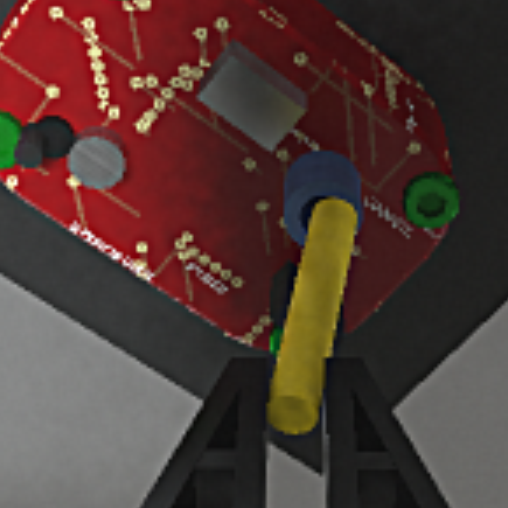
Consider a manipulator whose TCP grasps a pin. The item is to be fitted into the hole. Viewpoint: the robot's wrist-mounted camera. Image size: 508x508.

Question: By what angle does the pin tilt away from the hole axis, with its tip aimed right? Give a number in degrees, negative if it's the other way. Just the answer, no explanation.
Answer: 9
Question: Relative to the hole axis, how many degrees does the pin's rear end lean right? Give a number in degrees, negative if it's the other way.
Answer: -9
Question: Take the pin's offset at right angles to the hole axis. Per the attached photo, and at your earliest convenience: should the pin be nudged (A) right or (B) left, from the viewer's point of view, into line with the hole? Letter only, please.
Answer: B
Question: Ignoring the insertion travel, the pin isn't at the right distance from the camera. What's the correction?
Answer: Move it farther from the camera.
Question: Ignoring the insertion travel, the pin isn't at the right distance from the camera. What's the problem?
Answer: It's too close to the camera.
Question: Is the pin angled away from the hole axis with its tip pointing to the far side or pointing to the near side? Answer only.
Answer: near side
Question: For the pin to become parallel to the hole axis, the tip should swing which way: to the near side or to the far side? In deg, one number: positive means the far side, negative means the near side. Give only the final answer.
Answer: 8
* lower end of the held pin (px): (334, 217)
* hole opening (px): (323, 216)
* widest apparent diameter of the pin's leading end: 45 px
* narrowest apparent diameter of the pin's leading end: 37 px
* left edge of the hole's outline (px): (299, 217)
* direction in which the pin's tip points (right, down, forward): [0.16, -0.72, 0.68]
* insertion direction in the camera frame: [0.01, -0.62, 0.78]
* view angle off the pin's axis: 37°
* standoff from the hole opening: 2 mm
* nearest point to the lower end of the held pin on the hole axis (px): (323, 226)
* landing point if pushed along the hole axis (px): (334, 207)
